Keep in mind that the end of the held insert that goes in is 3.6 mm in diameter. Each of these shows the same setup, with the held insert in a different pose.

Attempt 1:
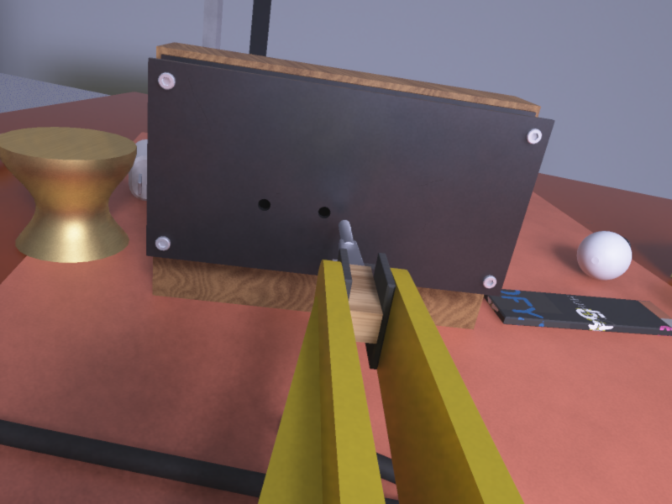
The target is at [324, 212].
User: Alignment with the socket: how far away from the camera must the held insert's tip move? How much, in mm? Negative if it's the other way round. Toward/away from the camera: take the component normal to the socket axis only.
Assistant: -2.0

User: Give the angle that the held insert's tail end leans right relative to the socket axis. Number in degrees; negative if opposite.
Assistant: 0

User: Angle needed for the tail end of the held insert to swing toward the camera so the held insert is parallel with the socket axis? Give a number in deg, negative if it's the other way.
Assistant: 0
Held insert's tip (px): [344, 225]
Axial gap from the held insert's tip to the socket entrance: 8.3 mm

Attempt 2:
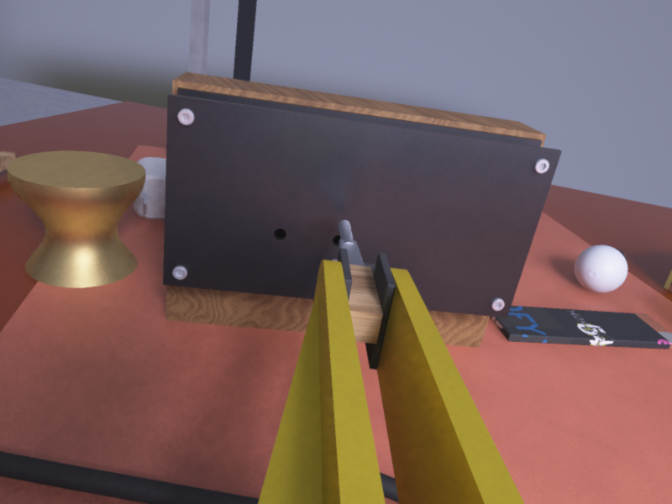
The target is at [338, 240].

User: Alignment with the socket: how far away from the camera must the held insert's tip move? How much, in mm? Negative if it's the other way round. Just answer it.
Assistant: 8.3

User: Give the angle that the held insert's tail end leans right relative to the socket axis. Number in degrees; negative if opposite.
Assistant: -1

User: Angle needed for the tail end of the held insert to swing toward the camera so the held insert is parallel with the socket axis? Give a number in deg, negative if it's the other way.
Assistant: 0
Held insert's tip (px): [344, 225]
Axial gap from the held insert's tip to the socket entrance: 8.0 mm

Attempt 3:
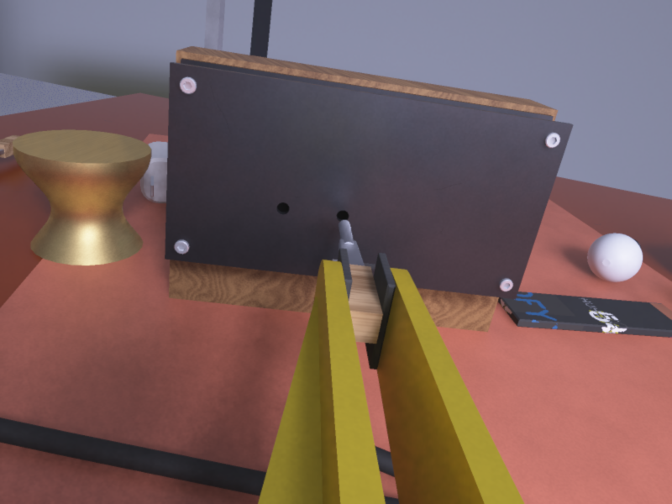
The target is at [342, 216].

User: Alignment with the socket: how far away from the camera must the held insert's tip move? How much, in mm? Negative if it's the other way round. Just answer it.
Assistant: 0.0

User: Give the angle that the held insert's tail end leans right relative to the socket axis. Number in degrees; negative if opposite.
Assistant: 0

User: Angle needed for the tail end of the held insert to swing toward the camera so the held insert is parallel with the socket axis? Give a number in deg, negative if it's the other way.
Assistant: 0
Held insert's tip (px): [344, 225]
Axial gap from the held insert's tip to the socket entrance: 8.1 mm

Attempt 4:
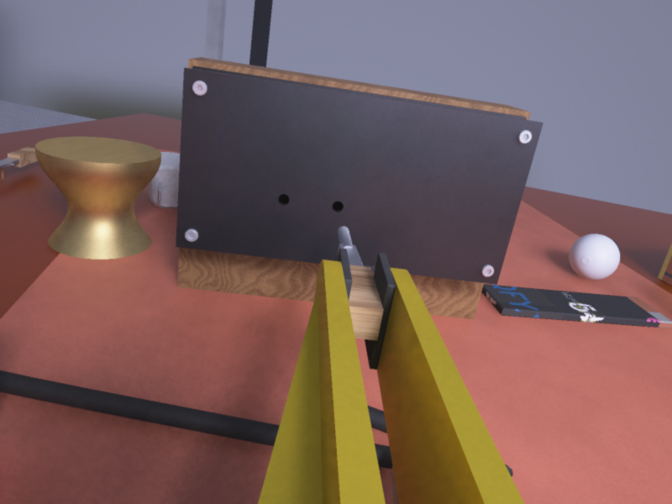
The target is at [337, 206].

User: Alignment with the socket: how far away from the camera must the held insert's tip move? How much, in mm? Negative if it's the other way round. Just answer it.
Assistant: -0.2

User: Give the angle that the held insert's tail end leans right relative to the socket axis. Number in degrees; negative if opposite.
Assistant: 0

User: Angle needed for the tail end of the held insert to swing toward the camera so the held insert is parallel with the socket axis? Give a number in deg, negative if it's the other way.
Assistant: 0
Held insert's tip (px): [343, 231]
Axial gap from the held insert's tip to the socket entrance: 26.6 mm

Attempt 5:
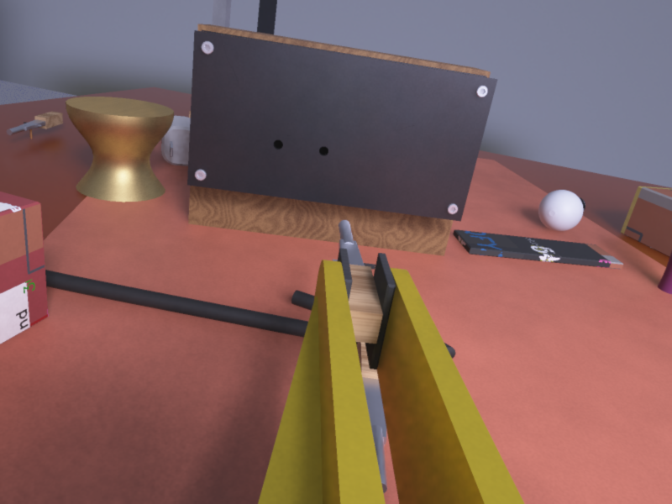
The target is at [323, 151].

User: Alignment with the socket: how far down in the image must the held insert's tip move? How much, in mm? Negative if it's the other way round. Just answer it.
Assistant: -8.0

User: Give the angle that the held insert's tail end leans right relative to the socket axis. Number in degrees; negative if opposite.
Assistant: 0

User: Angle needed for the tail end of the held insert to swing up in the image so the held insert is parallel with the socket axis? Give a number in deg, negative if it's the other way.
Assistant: 1
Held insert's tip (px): [344, 225]

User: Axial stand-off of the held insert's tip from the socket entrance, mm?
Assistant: Can't tell exactly when looking along the axis: about 58 to 82 mm. A look from the side would settle it.

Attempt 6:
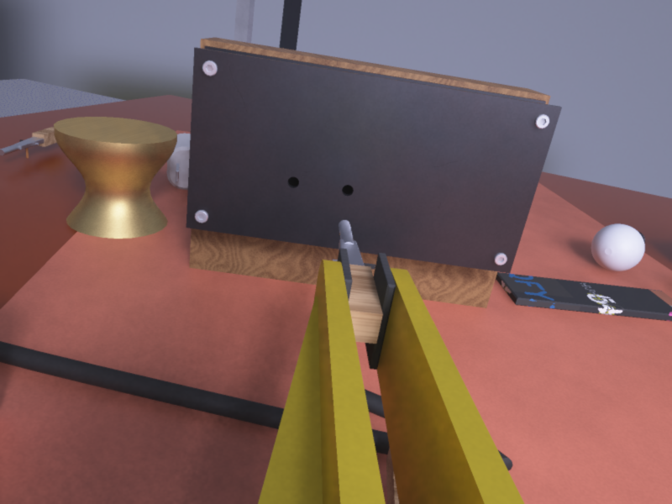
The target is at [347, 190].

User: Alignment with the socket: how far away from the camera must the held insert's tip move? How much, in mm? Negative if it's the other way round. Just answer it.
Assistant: -3.2

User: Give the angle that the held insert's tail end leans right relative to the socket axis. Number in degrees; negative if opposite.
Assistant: 3

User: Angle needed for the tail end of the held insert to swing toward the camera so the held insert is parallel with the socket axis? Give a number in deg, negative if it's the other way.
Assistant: 1
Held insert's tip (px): [344, 225]
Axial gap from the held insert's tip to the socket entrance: 26.8 mm

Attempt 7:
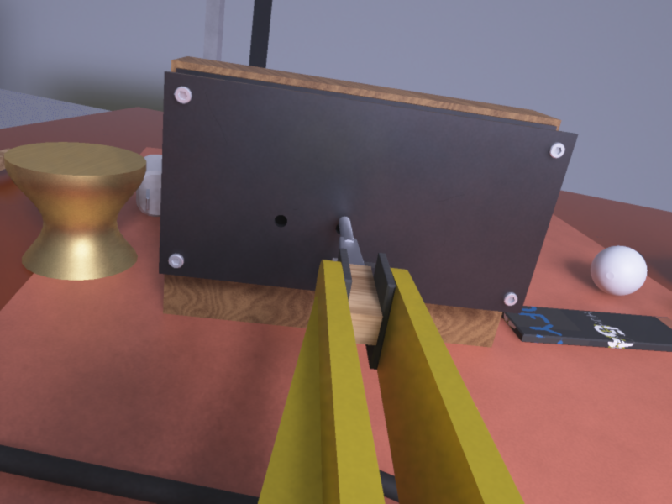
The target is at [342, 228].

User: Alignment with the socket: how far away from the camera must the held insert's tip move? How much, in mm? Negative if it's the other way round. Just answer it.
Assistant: 2.9

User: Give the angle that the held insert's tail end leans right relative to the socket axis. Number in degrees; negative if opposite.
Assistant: -1

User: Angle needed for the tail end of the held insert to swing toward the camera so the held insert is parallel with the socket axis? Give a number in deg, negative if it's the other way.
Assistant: 3
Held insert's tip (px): [344, 221]
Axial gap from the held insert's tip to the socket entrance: 2.0 mm

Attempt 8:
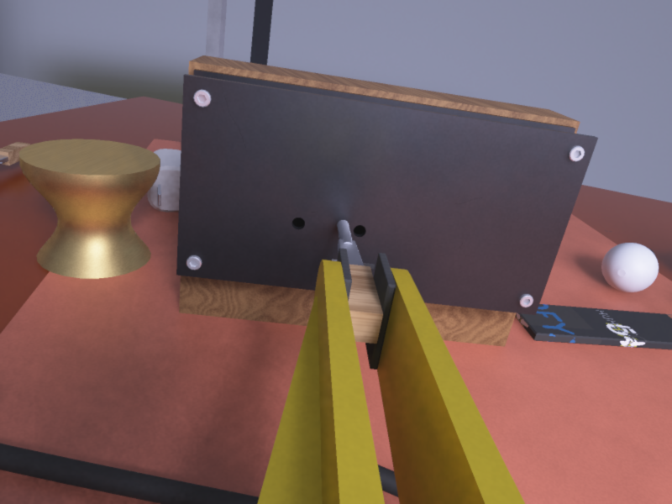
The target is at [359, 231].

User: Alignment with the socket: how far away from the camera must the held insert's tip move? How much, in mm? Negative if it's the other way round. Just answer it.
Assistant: 3.8

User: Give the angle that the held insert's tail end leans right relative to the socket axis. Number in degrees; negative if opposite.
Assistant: 0

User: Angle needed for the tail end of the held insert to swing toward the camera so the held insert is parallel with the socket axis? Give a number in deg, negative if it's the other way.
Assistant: 0
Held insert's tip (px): [342, 225]
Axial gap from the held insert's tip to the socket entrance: 1.4 mm
